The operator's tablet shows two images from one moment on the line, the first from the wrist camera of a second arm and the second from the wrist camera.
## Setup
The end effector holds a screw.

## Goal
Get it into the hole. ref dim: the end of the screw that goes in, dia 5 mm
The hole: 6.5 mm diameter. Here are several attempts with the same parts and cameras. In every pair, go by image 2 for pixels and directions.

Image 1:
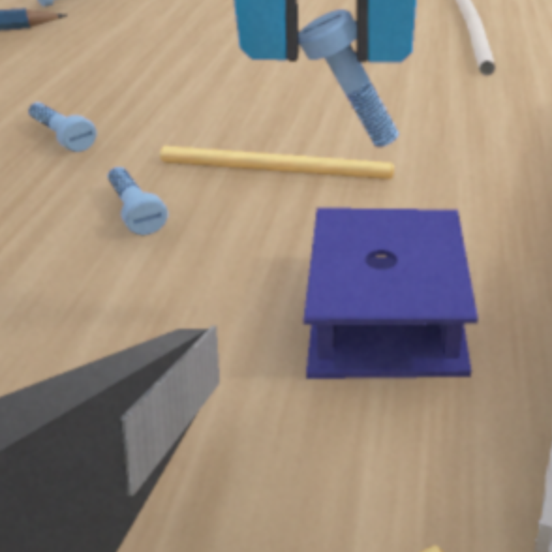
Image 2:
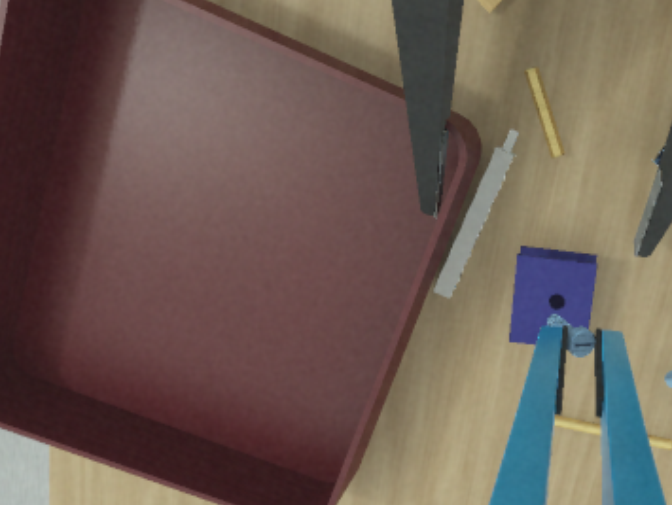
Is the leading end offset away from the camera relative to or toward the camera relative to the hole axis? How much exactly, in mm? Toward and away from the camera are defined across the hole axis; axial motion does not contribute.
2.4 mm toward
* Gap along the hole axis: 27.7 mm

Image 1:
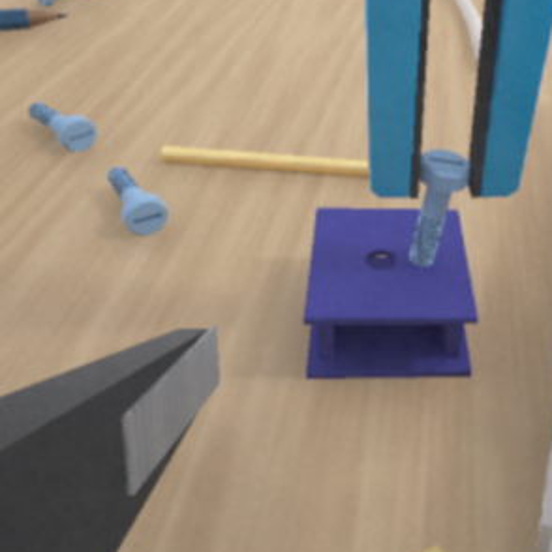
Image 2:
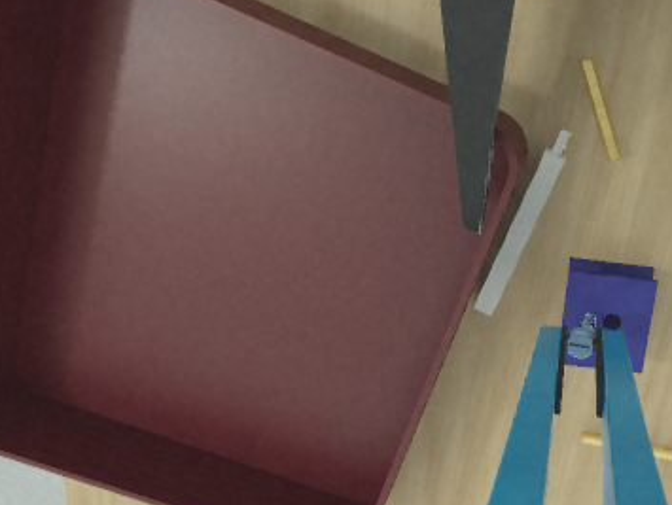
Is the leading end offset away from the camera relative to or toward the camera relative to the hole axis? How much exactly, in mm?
1.7 mm toward
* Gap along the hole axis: 0.5 mm
